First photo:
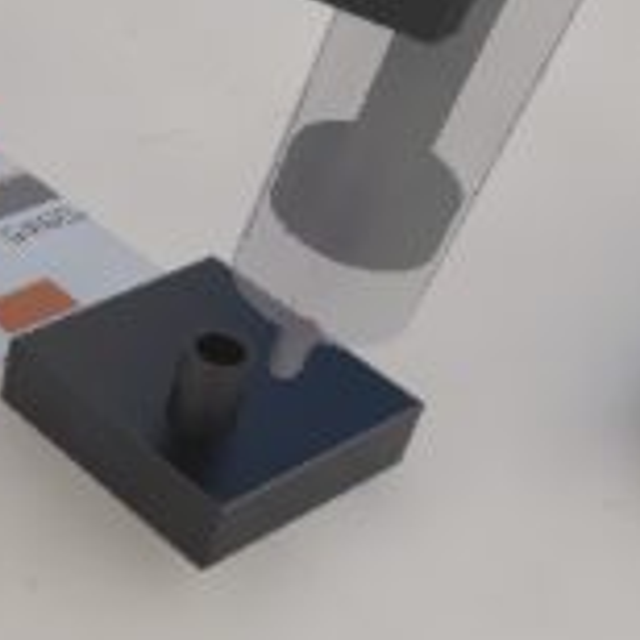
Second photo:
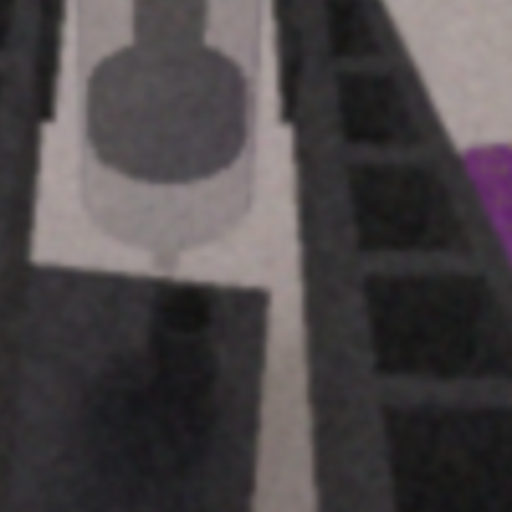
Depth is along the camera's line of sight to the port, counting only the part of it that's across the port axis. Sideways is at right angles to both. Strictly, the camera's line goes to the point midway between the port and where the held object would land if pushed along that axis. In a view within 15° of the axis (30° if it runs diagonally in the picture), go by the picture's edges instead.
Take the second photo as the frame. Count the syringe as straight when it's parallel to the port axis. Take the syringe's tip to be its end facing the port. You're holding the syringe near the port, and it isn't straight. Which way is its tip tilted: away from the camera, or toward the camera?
toward

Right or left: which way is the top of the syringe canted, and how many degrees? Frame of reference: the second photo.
Left, 2 degrees

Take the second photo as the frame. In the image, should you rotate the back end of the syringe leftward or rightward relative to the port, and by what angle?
Rightward, 2°

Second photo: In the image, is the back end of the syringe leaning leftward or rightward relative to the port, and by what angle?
Leftward, 2°

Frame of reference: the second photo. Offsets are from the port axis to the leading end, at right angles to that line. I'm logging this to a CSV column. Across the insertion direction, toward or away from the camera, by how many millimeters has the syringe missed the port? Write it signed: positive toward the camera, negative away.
-6.8

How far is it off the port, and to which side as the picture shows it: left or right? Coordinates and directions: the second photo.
3.0 mm to the left
